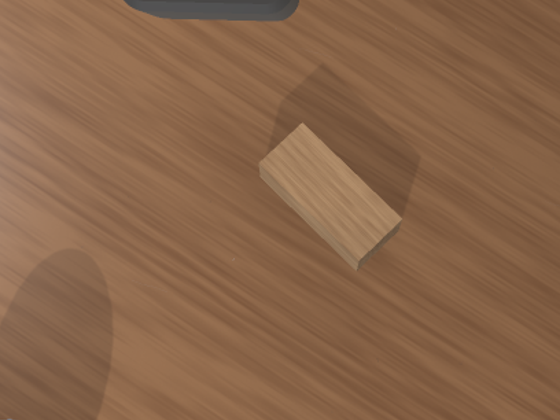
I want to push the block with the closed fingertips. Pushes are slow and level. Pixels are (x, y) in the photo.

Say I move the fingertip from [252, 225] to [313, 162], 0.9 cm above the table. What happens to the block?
It slides, and turns clockwise by about 50° (seen from above).
